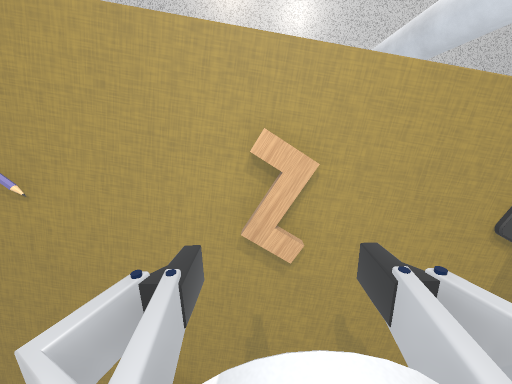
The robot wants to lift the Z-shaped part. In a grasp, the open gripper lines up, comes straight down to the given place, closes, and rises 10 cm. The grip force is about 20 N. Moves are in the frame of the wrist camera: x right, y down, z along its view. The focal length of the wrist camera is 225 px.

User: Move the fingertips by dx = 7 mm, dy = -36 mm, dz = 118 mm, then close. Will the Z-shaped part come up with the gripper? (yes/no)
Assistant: yes

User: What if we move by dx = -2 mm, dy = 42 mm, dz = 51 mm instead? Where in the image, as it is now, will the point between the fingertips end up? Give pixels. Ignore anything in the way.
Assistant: [271, 294]

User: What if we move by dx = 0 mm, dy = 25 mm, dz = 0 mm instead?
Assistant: [280, 307]

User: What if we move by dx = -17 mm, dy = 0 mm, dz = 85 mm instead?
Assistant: [252, 234]

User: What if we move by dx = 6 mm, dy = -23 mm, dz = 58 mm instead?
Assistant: [279, 212]
